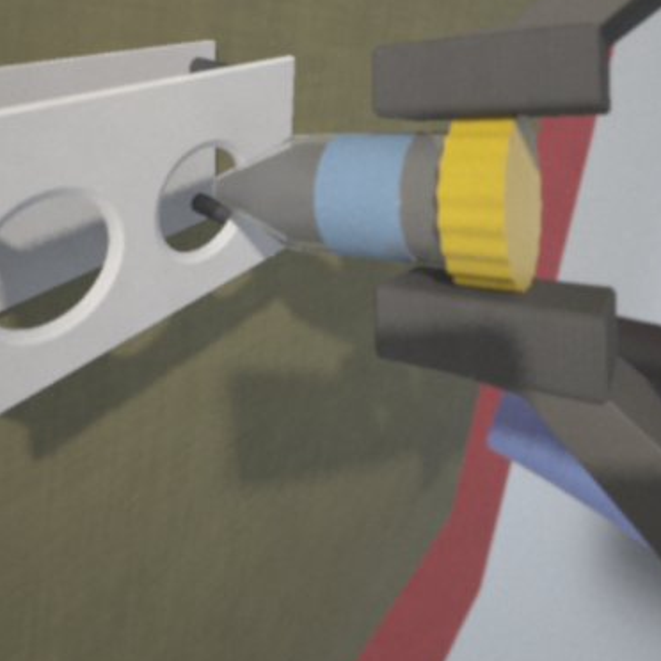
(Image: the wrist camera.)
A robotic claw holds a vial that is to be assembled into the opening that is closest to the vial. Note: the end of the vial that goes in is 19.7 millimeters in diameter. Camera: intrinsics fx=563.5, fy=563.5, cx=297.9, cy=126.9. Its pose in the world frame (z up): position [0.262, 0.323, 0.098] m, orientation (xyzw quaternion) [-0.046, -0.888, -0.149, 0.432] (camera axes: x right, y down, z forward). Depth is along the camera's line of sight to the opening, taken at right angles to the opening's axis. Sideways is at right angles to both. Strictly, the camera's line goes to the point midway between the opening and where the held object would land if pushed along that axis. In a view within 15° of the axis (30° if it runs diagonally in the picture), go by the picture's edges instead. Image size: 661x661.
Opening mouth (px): (206,202)
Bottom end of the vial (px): (220,188)
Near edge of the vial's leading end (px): (212,184)
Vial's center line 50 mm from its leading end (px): (489,199)
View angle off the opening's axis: 48°
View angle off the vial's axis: 49°
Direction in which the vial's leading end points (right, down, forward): [-0.84, 0.03, 0.54]
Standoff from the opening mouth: 0.8 mm
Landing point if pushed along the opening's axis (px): (218,187)
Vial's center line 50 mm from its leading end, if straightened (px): (473,292)
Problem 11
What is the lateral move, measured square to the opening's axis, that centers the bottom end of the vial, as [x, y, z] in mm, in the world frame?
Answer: [2.9, 2.2, 0.0]
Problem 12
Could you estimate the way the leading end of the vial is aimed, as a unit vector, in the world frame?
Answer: [0.12, 0.23, -0.97]
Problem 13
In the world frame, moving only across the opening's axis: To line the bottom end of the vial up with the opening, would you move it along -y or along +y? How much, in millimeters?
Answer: +y, 2.2 mm
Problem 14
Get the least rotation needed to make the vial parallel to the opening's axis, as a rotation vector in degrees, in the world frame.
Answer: [-13, 7, 0]
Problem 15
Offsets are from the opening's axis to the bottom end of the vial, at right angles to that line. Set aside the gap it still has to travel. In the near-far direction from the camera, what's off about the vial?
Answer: It's too far from the camera.
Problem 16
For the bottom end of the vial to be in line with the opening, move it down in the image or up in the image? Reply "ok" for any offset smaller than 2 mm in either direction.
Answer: Down
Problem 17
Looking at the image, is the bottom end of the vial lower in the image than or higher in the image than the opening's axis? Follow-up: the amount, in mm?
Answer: Higher, 3.4 mm
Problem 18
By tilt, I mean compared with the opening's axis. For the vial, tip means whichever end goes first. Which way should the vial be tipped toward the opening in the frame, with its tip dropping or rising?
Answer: rising
